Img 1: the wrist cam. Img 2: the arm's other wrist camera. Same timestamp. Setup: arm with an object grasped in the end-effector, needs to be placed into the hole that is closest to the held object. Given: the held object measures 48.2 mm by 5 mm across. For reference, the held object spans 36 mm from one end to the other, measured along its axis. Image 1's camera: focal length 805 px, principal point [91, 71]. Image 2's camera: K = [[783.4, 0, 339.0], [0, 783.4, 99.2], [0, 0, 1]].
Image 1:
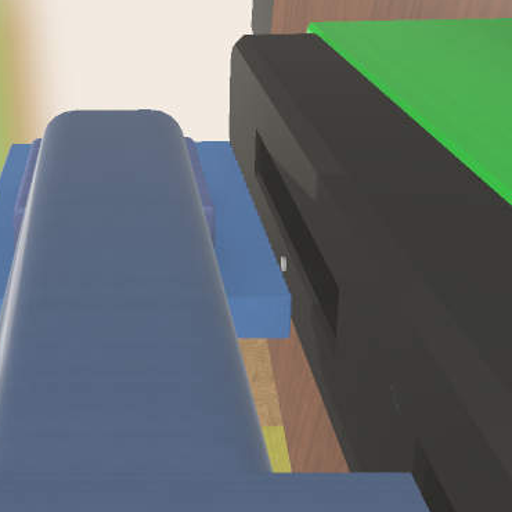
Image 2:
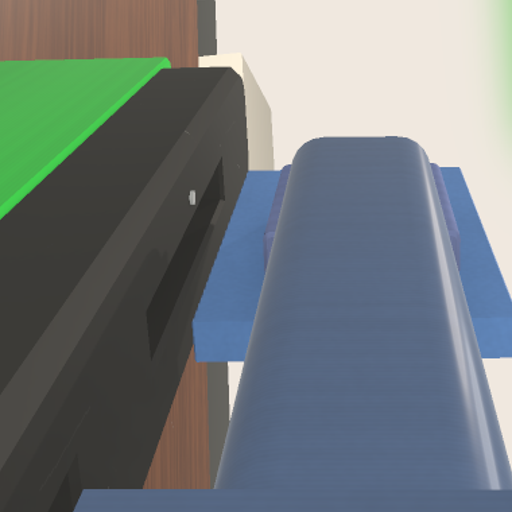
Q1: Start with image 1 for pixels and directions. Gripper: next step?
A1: Shift the object 0.8 mm to the far side. Then slide it straight in.
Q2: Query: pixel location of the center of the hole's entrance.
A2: [286, 217]
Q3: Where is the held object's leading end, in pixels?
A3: [253, 219]
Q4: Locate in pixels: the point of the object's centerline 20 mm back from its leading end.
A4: [106, 220]
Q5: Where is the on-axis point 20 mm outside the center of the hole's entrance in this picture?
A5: [140, 219]
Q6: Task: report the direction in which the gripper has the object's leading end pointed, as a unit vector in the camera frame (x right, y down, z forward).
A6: [1.00, -0.02, -0.03]
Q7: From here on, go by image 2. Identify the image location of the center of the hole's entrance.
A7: [194, 243]
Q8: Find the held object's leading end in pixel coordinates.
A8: [226, 246]
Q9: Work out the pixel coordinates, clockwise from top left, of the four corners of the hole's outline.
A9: [221, 161], [224, 199], [153, 369], [148, 313]
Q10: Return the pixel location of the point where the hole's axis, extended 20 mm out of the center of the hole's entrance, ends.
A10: [335, 240]
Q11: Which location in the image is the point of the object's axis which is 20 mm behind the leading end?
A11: [368, 244]
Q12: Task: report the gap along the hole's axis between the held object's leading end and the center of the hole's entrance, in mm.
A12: 4.6
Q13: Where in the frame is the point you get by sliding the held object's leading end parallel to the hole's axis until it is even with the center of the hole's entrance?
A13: [193, 247]
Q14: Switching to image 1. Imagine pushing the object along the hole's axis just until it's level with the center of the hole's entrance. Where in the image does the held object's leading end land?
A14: [288, 218]
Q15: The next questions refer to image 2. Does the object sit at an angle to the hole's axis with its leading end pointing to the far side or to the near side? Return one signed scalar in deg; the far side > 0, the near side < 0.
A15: 0
